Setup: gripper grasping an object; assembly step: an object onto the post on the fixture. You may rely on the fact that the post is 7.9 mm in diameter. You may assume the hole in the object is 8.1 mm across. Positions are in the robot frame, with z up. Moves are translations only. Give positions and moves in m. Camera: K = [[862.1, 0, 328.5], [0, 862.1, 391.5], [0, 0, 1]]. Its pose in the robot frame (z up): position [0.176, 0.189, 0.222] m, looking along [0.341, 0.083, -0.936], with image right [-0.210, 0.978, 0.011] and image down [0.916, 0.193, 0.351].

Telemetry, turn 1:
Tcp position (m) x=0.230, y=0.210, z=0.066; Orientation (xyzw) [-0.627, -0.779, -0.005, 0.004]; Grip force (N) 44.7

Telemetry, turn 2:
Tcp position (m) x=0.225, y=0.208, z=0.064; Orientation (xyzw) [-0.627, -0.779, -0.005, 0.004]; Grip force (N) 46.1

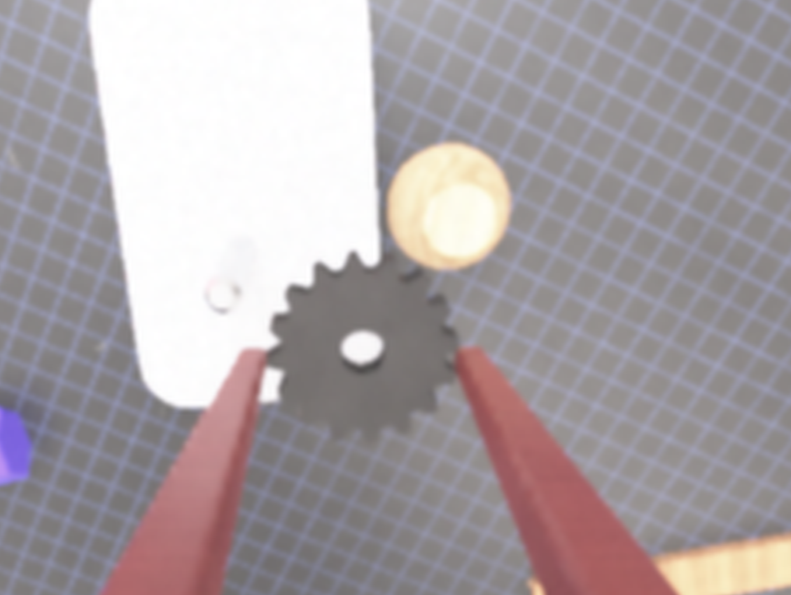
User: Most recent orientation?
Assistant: [-0.627, -0.779, -0.005, 0.004]
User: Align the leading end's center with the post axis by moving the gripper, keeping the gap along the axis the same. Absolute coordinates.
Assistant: x=0.222, y=0.180, z=0.064
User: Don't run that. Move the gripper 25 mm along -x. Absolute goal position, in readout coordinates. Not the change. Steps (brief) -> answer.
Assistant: Now at x=0.225, y=0.208, z=0.064
Move by x=-0.025, y=0.000, z=0.000
x: 0.225 - 0.025 = 0.200
y: 0.208 + 0.000 = 0.208
z: 0.064 + 0.000 = 0.064
=> x=0.200, y=0.208, z=0.064
